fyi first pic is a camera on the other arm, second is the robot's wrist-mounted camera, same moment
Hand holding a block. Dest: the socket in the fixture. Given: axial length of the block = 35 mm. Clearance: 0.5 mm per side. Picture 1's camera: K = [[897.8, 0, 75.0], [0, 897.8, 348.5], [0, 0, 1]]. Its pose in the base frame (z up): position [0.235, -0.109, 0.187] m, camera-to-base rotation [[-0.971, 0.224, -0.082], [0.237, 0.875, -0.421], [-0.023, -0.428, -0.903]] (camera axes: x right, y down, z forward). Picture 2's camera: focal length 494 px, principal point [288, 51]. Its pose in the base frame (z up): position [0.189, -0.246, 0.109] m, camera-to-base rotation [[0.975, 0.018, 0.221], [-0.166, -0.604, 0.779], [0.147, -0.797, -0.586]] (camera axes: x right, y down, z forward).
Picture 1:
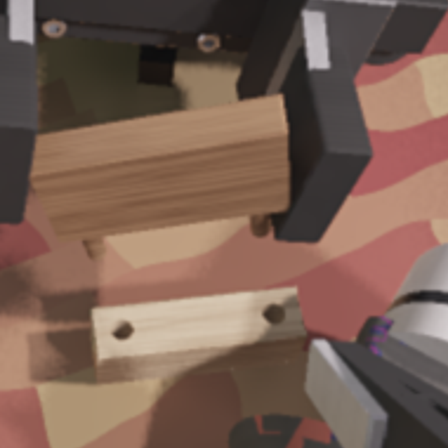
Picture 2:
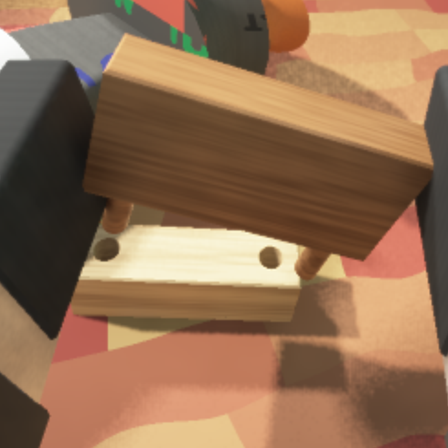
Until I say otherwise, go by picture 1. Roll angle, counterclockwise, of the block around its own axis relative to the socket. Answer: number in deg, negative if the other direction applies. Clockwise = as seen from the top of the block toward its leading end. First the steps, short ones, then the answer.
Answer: Across its leading end, its midline runs from [88, 255] to [270, 229]
Matched to the socket, that would run from [89, 261] to [269, 222]
So it's rolled about 5° clockwise
So: -5
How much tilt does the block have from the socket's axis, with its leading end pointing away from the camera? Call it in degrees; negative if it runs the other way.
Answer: +3
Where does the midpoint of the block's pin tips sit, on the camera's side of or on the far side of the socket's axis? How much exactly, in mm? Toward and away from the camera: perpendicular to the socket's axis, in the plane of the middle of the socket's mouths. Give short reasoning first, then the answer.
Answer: Picture 1: leading end at [177, 242], socket at [198, 321]
Picture 2: leading end at [212, 248], socket at [190, 253]
Let g be the gap along the axis, d the offset away from picture 1's camera, and s the offset to the right in picture 1
s ≈ -7.1 mm
In picture 1 it looks 14.8 mm out along the axis: 0.47 g + 0.88 d + 0.03 s = 14.8
In picture 2 it looks 0.7 mm out along the axis: 0.52 g - 0.79 d + 0.33 s = 0.7
Solving: g = 17.5 mm, d = 7.7 mm
So: 7.7 mm to the far side
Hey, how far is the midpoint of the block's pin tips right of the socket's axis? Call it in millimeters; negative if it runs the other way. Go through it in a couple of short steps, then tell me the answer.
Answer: Leading end at [177, 242], socket at [198, 321]
Gap along the axis ≈ 17.7 mm
Pushed straight in, it lands at [171, 285]
Its miss has a component of 32.7 px left
Scale that way ≈ 4.63 px/mm
Offset = 32.7 / 4.63 = 7.1 mm
So: -7.1
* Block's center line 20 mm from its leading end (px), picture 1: [164, 186]
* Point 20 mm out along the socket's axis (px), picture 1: [208, 275]
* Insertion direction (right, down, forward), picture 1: [0.02, 0.43, 0.90]
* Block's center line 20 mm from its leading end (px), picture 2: [247, 174]
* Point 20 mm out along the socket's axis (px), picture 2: [193, 191]
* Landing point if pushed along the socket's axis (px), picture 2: [207, 301]
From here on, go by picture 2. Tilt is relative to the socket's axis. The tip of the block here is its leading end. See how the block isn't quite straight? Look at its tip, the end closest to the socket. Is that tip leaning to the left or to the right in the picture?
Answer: Left
